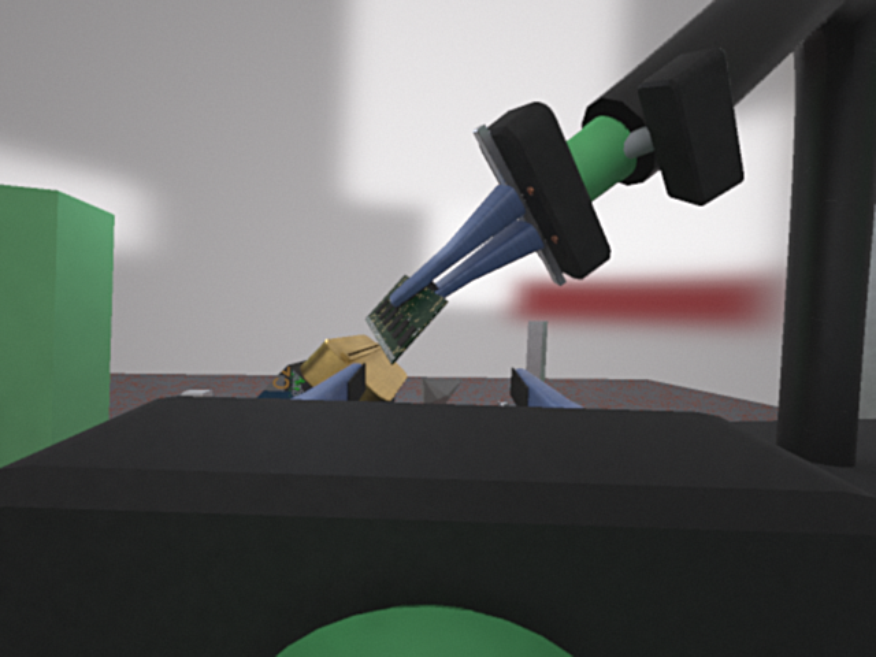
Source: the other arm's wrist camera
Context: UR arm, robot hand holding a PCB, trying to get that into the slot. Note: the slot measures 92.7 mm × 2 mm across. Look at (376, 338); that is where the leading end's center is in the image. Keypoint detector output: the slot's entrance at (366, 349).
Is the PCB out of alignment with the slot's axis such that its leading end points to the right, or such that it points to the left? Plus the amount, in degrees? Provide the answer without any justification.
2 deg right
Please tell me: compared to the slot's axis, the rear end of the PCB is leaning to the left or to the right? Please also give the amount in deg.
2 deg left
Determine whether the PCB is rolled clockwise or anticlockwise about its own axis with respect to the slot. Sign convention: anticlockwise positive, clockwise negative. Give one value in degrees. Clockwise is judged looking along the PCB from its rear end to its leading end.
27
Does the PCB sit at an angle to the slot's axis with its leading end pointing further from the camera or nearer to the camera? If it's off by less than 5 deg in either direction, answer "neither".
neither
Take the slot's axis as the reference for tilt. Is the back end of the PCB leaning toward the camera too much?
No
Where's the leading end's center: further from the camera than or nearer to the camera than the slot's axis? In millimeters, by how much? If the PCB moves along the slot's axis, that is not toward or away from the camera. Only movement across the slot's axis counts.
Can't tell exactly from this view: probably between 14 mm nearer and 5 mm further. I'd look again from closer, or from another side.
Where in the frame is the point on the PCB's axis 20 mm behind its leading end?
(396, 316)
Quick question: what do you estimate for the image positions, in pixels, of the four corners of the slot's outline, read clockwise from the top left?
(347, 353), (377, 344), (379, 346), (350, 356)
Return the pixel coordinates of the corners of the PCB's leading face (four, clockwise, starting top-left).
(365, 319), (366, 321), (391, 364), (389, 362)
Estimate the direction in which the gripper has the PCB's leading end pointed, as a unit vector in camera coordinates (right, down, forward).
[-0.66, 0.75, -0.01]
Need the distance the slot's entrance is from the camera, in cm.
24.9 cm
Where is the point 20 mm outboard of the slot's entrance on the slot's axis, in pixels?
(386, 328)
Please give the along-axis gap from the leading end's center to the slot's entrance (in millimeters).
12
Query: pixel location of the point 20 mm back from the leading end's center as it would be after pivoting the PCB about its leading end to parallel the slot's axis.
(396, 316)
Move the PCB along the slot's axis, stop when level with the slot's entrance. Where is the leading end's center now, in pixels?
(364, 350)
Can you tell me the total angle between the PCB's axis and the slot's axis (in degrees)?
3
